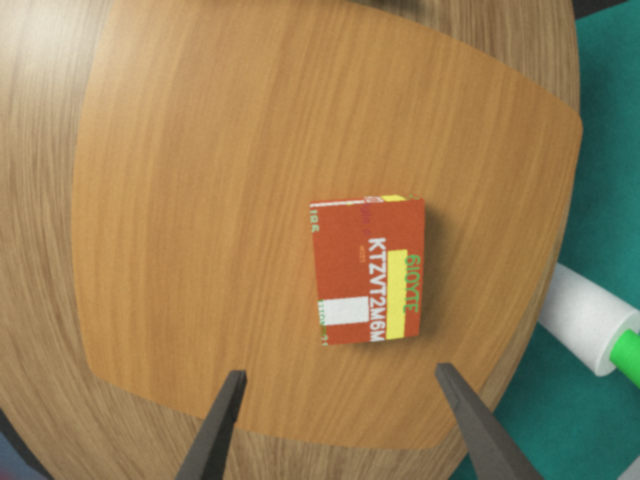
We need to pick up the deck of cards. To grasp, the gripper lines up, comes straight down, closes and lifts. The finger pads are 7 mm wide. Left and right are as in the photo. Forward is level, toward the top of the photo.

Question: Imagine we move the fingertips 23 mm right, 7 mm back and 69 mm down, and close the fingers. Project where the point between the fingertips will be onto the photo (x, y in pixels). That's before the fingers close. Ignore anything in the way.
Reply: (370, 308)

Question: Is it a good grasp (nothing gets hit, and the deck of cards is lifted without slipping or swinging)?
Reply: Yes

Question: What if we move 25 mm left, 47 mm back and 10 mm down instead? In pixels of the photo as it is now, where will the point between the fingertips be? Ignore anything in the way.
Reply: (290, 425)

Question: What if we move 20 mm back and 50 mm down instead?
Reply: (335, 344)
